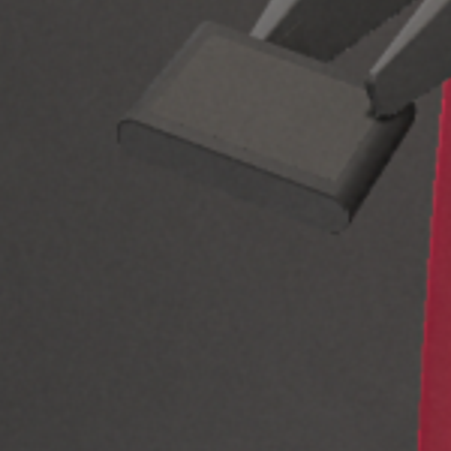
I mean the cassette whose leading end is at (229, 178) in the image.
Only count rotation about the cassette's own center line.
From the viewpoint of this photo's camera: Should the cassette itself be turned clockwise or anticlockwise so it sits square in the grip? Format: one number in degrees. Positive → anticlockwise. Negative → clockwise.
30
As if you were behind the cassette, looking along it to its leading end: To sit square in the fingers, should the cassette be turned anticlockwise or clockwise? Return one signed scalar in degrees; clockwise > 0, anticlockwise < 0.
30
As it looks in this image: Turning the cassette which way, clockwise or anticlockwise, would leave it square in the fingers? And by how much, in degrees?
30° anticlockwise
